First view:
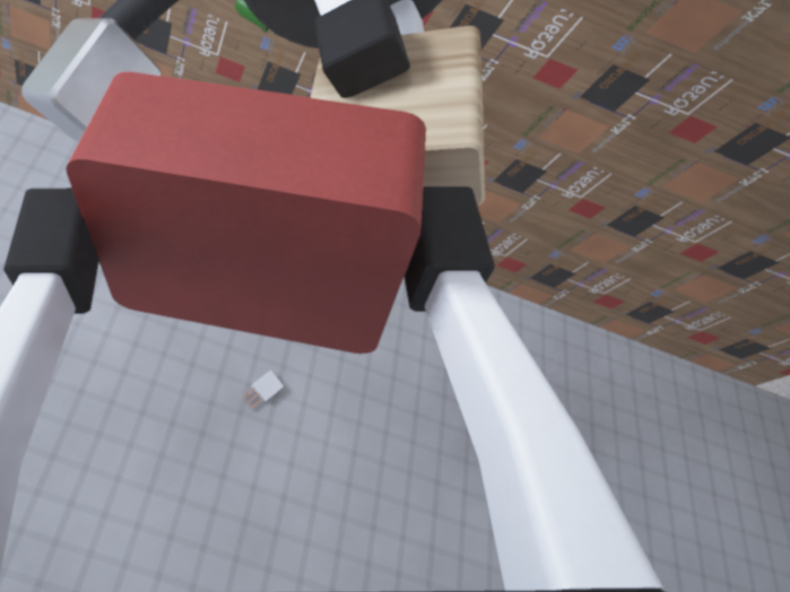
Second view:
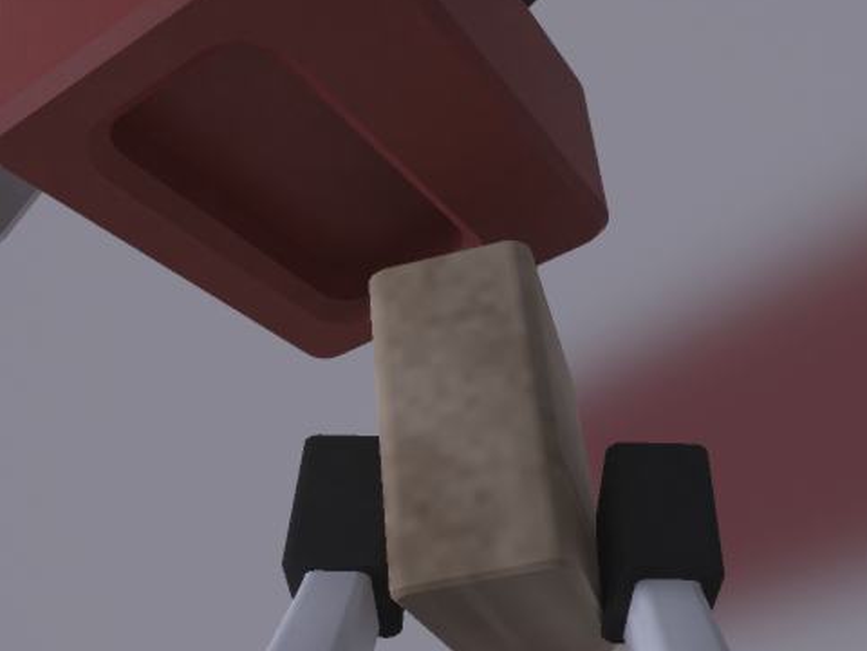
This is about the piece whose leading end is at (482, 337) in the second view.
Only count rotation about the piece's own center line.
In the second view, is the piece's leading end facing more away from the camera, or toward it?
Away
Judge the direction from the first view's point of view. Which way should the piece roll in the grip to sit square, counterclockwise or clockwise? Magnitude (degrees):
13° counterclockwise
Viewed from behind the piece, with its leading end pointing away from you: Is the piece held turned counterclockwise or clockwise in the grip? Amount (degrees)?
13° counterclockwise
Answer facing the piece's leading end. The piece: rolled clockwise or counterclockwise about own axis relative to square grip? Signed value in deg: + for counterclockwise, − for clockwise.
-13
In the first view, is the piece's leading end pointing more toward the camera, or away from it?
Toward
